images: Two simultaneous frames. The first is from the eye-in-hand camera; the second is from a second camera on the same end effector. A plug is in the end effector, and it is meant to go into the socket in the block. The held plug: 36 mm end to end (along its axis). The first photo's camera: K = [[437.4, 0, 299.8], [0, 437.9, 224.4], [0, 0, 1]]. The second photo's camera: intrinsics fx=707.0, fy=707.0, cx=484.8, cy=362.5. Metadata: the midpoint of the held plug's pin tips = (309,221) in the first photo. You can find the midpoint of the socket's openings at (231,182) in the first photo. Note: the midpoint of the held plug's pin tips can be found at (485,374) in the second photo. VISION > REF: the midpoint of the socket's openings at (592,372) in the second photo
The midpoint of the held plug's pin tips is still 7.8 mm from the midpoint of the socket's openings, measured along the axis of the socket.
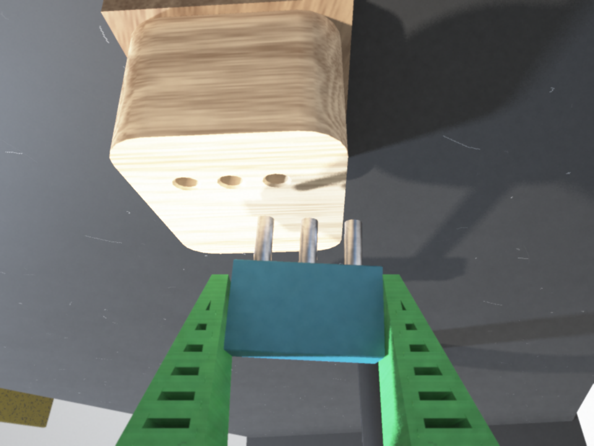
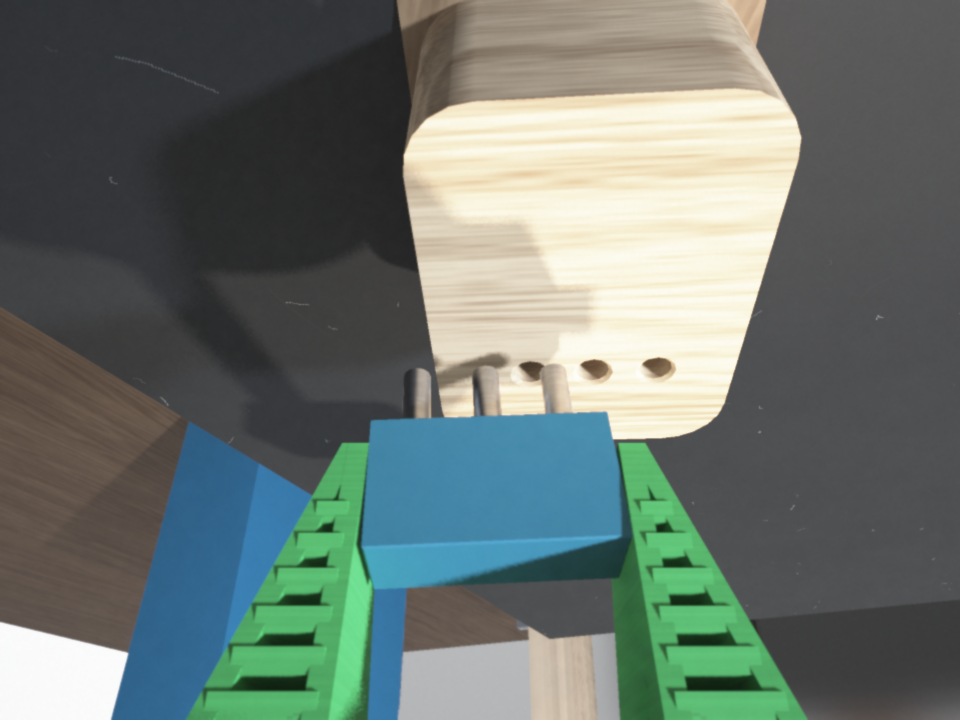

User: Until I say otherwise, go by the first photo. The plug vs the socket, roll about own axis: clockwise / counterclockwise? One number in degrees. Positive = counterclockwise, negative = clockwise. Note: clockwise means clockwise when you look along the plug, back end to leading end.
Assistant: -3
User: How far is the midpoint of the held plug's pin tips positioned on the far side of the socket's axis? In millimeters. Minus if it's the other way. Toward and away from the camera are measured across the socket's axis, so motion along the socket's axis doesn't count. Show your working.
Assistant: The first photo: leading end at (309,221), socket at (231,182)
The second photo: leading end at (485,374), socket at (592,372)
Let g be the gap along the axis, d the offset away from the first photo's camera, and s the offset to the right in the first photo
s ≈ 21.1 mm
In the first photo it looks 9.0 mm out along the axis: 0.88 g + 0.47 d - 0.05 s = 9.0
In the second photo it looks -1.9 mm out along the axis: 0.76 g - 0.63 d - 0.17 s = -1.9
Solving: g = 7.8 mm, d = 6.8 mm
Answer: 6.8
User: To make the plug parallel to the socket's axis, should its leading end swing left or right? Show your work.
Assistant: Leading end at (309,221)
30 mm back along its center line: (304,332)
If it were straight, that would be at (311,332)
The difference has a component of 7.0 px left
At about 4.02 px/mm, that's 7.0 / 4.02 = 1.7 mm
Its back end leans asin(1.7 / 30) = 3° that way, so its leading end points right
Answer: Left
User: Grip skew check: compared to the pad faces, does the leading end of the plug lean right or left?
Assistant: Right
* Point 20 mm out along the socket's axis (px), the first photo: (227,254)
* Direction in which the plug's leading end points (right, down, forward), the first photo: [0.05, -0.92, 0.39]
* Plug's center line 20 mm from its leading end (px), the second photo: (491,470)
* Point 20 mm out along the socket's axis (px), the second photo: (603,459)
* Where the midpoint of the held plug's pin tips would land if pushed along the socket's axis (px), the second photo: (485,342)
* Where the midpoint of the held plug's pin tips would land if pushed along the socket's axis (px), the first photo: (309,195)
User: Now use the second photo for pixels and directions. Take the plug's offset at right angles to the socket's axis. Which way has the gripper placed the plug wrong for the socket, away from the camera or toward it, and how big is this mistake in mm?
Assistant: Toward the camera, 10.0 mm.
